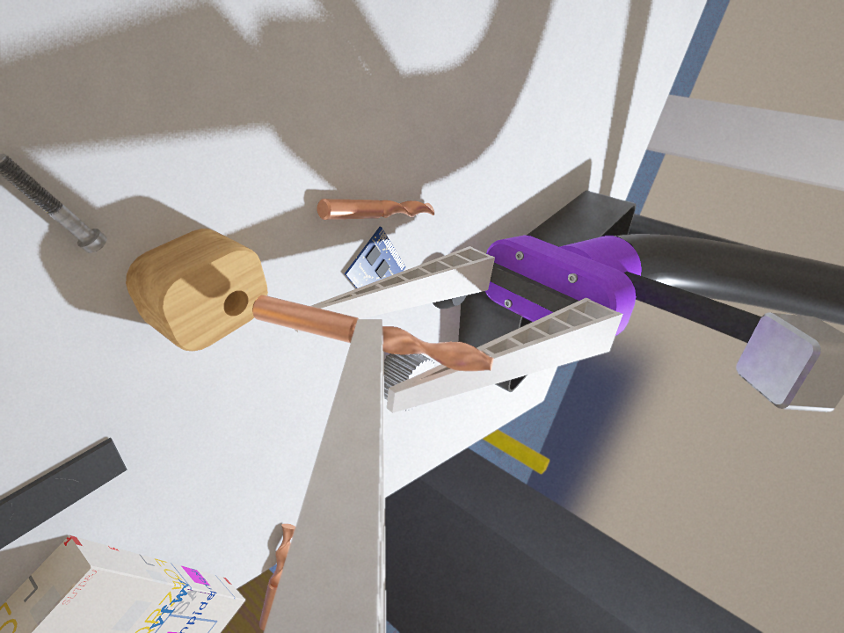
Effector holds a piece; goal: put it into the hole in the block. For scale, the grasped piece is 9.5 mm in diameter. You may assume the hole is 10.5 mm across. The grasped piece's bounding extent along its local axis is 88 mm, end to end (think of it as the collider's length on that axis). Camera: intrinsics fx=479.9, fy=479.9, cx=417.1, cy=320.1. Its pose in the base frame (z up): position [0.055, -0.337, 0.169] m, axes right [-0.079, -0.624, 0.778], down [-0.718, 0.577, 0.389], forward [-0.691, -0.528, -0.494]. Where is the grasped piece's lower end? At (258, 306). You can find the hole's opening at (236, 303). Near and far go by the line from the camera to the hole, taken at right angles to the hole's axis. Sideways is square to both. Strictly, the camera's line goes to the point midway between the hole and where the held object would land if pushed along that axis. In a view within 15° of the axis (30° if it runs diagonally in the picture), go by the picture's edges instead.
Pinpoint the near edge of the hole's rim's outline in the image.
(226, 297)
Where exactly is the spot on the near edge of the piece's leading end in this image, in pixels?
(253, 303)
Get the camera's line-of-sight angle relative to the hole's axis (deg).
41°
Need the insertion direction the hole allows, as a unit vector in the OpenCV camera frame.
[-0.78, -0.39, 0.49]
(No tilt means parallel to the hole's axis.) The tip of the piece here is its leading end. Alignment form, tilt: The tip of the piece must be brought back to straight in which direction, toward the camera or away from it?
The tip must be brought back 14° away from the camera.
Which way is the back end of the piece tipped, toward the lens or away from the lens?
Away from the lens
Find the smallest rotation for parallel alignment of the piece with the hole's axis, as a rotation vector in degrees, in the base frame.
[-20, 5, 0]
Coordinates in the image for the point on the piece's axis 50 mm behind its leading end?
(385, 338)
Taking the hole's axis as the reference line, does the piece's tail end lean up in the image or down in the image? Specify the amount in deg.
up, 16°
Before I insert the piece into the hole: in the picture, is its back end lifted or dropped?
Lifted
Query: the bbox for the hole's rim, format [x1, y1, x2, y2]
[223, 290, 248, 316]
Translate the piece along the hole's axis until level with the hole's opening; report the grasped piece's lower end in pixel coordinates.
(241, 296)
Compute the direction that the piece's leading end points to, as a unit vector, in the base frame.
[0.08, 0.34, -0.94]
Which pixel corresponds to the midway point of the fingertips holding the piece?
(370, 333)
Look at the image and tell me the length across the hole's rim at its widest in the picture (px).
28 px
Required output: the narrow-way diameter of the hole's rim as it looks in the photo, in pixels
22 px
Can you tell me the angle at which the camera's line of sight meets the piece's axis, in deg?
59°
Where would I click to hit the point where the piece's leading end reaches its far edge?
(263, 310)
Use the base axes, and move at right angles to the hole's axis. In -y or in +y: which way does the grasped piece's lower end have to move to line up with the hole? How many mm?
+y, 3.1 mm
